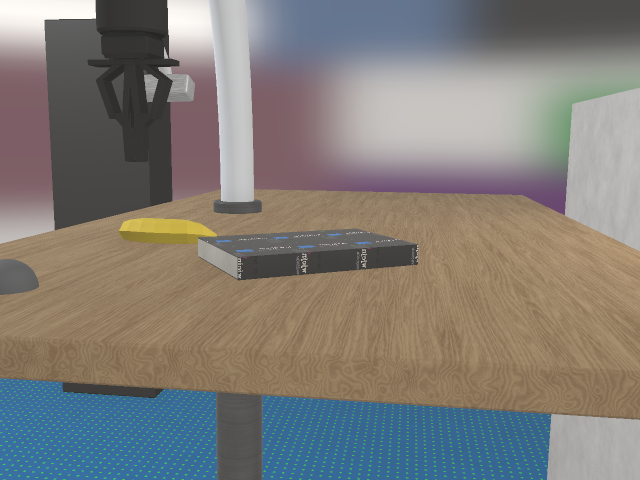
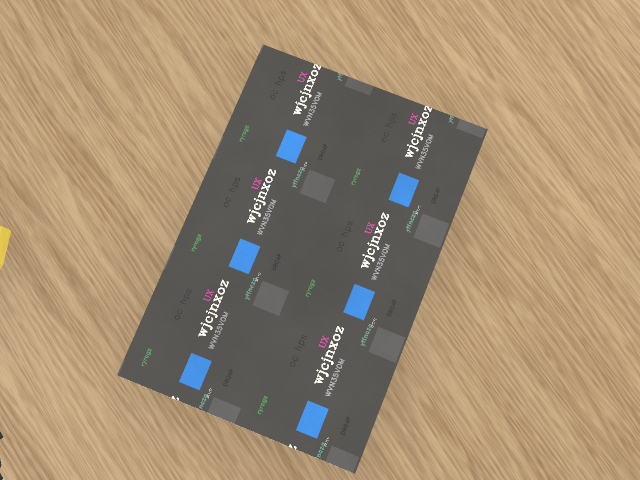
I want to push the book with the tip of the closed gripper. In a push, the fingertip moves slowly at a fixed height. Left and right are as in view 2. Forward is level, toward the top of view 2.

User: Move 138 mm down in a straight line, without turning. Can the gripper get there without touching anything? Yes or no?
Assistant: No
